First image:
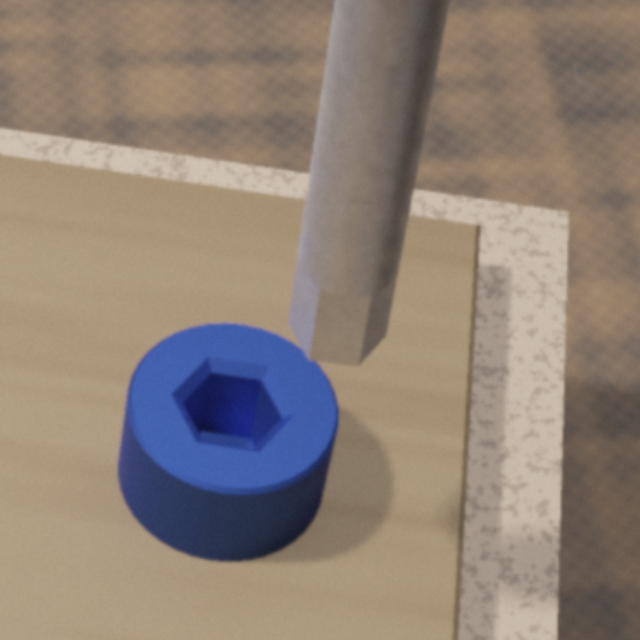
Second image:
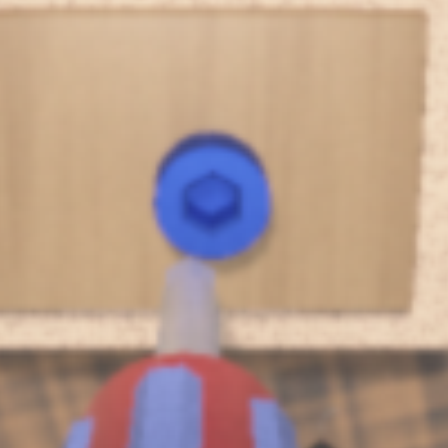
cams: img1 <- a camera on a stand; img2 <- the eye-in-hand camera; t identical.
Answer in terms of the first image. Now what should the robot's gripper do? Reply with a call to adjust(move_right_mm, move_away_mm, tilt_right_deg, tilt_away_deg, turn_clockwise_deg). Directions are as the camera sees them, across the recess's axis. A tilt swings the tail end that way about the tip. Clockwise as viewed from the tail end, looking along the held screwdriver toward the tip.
adjust(-7.4, 3.2, 2, 1, 0)
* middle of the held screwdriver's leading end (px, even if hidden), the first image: (336, 333)
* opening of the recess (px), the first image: (233, 403)
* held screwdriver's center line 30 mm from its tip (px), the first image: (377, 89)
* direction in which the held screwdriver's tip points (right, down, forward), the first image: [-0.01, 0.66, 0.75]
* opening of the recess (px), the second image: (212, 204)
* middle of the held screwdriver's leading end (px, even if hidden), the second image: (190, 281)
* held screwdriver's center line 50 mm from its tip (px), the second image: (185, 418)
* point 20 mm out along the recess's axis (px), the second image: (215, 243)
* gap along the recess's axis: 16.3 mm
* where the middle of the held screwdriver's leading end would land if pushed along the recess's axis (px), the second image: (189, 247)
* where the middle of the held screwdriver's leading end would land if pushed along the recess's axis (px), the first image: (311, 449)
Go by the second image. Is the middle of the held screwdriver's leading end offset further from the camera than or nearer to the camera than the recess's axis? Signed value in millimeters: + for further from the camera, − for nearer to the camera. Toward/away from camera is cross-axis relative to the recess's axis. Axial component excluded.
7.0
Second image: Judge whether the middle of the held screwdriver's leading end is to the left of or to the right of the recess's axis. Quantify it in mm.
left, 4.0 mm
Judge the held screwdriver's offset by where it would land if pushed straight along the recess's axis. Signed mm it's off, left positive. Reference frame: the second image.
4.0 mm
